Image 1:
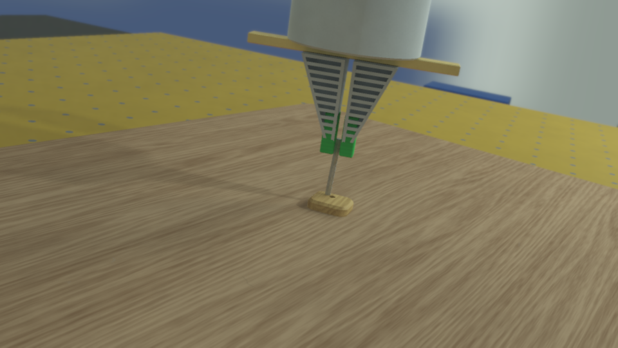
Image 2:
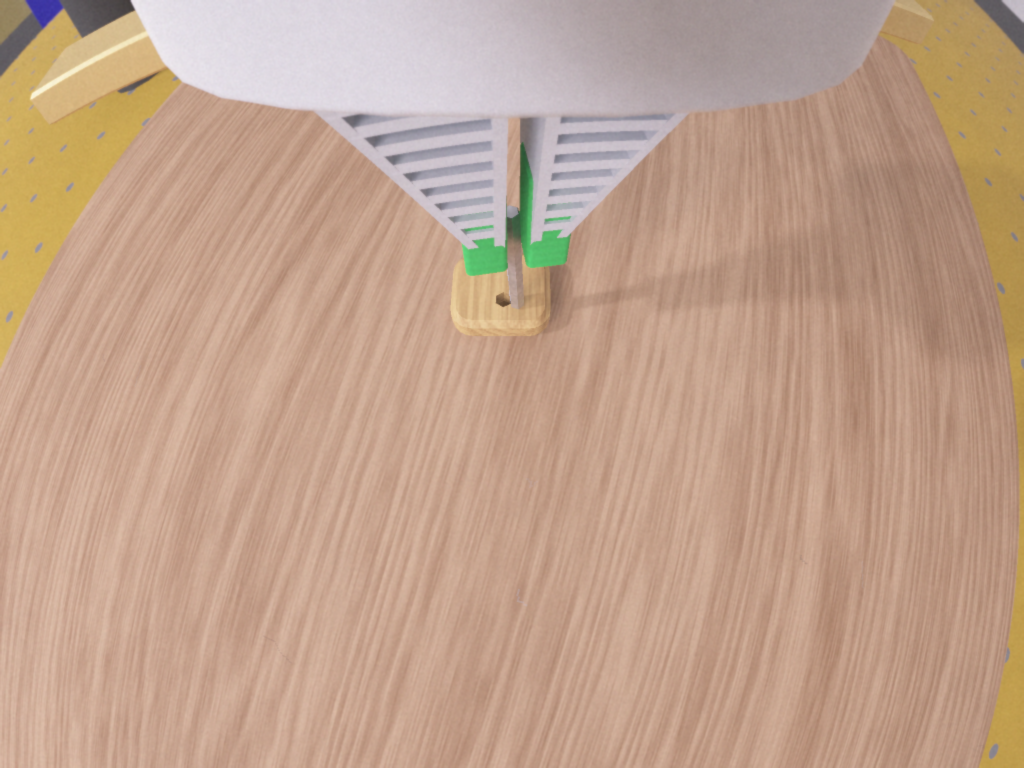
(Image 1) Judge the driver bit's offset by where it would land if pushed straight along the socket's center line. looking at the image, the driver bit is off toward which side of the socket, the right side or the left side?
the left side
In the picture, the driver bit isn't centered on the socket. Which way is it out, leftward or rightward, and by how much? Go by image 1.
Leftward, 3.1 mm
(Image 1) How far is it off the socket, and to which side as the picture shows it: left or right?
3.1 mm to the left
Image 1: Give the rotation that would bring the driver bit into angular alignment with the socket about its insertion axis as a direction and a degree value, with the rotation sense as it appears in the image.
clockwise 10 deg
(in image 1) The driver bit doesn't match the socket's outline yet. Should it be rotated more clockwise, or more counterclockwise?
It should be rotated more clockwise.
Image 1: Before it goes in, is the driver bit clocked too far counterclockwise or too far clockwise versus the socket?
counterclockwise
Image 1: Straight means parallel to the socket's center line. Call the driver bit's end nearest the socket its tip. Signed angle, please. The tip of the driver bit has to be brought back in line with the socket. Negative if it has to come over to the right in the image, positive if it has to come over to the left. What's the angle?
-2°
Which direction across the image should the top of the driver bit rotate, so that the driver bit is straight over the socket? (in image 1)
Left
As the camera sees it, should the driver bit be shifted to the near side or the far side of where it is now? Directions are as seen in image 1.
the near side
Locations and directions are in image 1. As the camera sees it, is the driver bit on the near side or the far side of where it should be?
the far side
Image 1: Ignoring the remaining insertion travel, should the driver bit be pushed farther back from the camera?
No.
